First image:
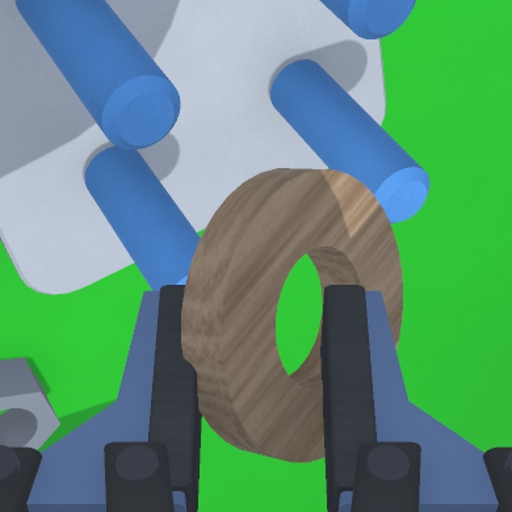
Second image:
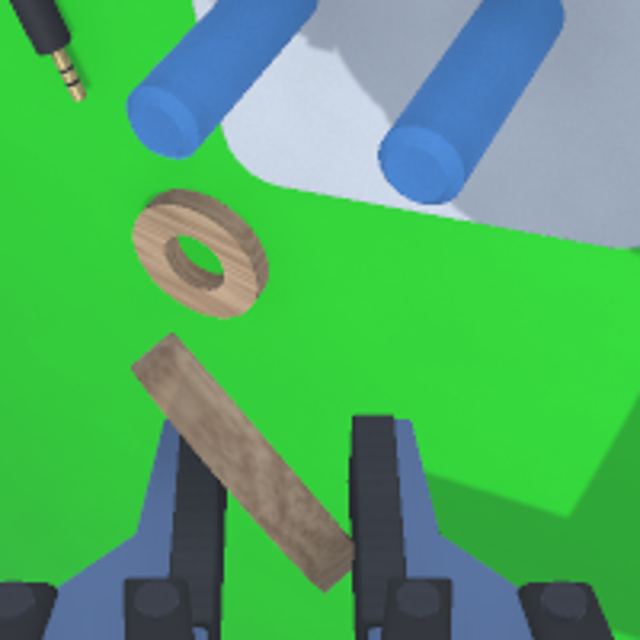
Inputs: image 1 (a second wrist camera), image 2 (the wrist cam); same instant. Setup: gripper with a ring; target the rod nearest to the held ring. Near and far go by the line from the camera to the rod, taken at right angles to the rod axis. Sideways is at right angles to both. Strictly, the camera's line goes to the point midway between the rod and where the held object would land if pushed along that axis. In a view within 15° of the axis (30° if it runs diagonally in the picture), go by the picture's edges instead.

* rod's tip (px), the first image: [146, 119]
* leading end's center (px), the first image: [279, 311]
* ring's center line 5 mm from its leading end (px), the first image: [310, 316]
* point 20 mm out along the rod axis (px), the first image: [199, 189]
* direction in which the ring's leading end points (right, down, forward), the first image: [-0.76, -0.12, 0.64]
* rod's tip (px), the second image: [415, 174]
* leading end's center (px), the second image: [269, 444]
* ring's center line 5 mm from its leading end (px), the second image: [239, 470]
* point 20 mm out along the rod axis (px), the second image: [357, 261]
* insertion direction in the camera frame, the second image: [0.46, -0.72, 0.52]
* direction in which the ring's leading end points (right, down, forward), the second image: [0.76, -0.65, 0.01]
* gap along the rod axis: 51.2 mm
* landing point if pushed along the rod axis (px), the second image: [430, 197]
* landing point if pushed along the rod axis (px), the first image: [128, 108]
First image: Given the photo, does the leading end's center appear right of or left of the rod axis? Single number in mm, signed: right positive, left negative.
-1.2
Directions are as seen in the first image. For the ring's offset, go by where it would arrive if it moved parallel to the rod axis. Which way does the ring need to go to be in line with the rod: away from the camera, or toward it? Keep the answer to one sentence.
It needs to go away from the camera.
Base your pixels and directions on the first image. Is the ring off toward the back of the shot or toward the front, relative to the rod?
Toward the front
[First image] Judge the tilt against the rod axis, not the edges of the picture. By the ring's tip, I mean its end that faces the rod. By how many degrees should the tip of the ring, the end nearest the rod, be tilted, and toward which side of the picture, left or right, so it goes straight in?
33.6° to the right
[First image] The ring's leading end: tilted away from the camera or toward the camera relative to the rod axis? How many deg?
10.4° away
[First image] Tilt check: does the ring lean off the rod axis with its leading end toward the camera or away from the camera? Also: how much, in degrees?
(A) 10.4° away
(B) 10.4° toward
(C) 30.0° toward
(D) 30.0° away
A
